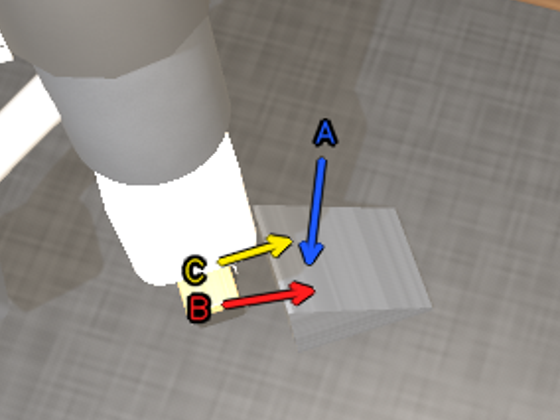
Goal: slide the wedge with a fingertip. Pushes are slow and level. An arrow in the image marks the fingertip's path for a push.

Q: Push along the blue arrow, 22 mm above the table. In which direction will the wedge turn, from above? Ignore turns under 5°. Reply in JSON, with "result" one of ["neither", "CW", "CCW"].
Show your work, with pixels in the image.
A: The push goes from [321, 160] to [309, 261].
In the image, it goes mostly down.
The center of mass is at [326, 272]. Projected to the push's height, it's at [325, 266].
The push's line passes left of the center of mass.
Pushing down, left of the center of mass, turns it counterclockwise.
Answer: {"result": "CCW"}
